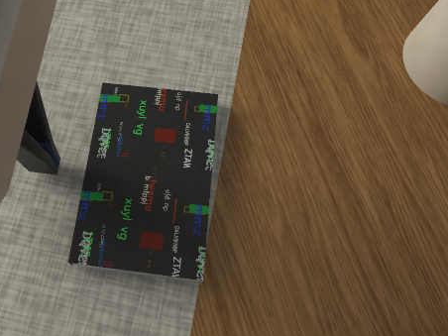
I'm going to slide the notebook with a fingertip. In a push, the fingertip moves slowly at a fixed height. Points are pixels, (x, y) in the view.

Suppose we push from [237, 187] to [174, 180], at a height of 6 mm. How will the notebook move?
It slides along with almost no turn.
